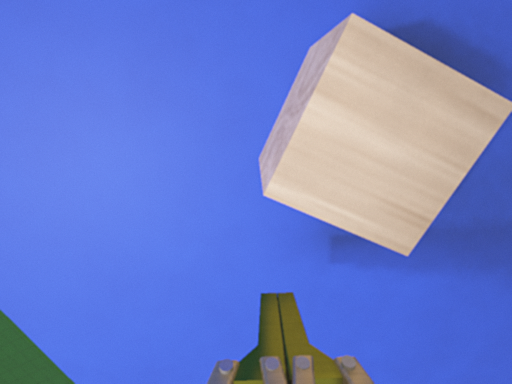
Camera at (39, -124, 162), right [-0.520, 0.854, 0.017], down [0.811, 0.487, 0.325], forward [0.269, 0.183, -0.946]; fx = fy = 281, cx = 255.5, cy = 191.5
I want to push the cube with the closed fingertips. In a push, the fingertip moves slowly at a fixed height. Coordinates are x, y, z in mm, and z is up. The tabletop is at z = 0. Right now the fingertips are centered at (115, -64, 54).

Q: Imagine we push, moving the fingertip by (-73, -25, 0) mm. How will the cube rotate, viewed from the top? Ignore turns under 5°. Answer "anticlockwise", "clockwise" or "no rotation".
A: clockwise

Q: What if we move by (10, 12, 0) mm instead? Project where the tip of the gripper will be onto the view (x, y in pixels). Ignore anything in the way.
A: (286, 333)

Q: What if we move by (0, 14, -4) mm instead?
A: (299, 314)

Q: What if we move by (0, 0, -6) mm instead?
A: (275, 301)

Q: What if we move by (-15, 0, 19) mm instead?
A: (302, 318)

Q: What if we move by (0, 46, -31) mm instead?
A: (336, 304)

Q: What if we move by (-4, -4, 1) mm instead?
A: (274, 302)
